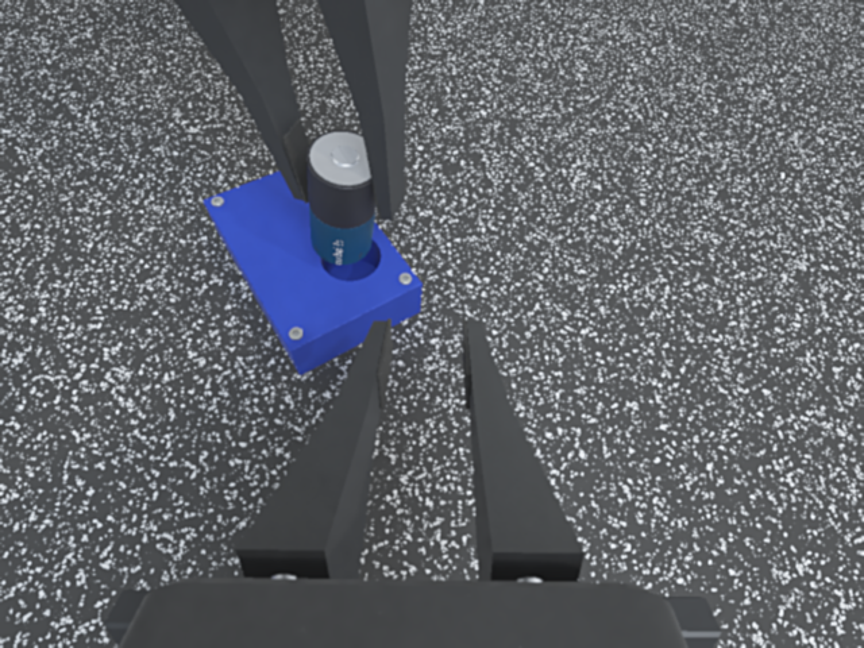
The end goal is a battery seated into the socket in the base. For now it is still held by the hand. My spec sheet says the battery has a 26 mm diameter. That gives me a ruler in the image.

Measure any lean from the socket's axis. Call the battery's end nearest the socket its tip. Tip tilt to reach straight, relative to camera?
6° toward the camera.
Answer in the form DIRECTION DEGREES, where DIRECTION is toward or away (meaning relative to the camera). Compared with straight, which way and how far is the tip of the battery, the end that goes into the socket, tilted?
away 6
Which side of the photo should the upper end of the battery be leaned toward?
The left.
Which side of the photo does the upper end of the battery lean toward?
The right.
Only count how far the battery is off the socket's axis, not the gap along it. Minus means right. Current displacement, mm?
3 mm
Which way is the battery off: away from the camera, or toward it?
away
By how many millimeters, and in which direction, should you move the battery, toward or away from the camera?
2 mm toward the camera
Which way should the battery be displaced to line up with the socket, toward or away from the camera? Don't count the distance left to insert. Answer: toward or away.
toward
